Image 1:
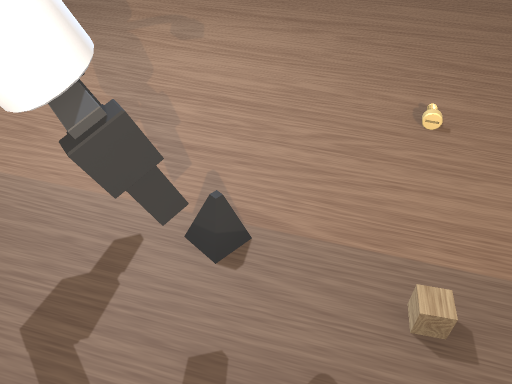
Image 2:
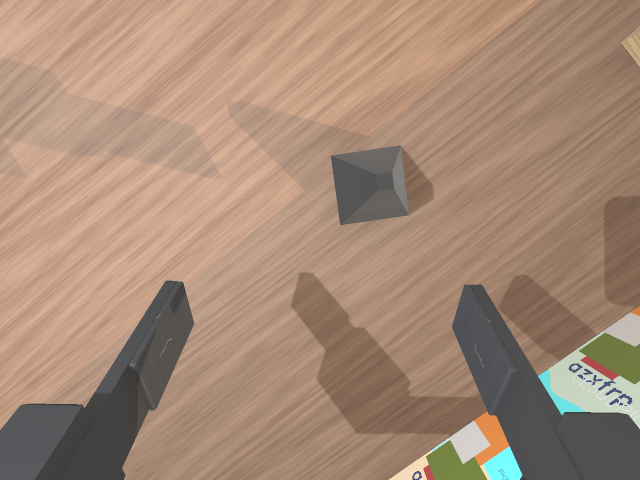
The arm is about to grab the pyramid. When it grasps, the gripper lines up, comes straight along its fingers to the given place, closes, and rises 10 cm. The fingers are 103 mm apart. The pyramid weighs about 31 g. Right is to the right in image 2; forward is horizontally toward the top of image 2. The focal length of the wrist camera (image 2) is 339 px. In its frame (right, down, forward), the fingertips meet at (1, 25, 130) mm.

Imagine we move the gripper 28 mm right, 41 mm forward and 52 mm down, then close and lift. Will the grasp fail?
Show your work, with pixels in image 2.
Open fingertips: (277, 196) and (475, 198)
Their height above the table: 25 mm
Way in: clear.
The fingers overlap it by 19 mm from their tips.
Width at the pads: 24 mm
Once gripped, the pads press on it about 25° from head-on.
Weight: about 31 g
Center of mass: (373, 184)
The pads can hold that.
Answer: No.

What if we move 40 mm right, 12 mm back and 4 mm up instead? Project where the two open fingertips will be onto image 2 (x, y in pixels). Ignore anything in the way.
(292, 337) and (568, 341)

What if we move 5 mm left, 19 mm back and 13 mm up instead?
(163, 365) and (454, 370)

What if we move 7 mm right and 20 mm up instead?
(187, 321) and (502, 325)

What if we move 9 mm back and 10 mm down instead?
(199, 315) and (447, 318)
